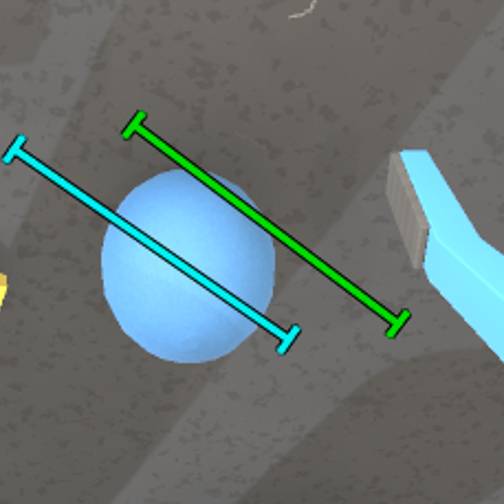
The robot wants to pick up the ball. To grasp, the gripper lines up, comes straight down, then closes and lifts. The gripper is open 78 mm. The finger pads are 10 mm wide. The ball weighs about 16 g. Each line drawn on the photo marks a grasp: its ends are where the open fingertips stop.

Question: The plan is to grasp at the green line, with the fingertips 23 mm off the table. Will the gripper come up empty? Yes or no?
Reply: Yes
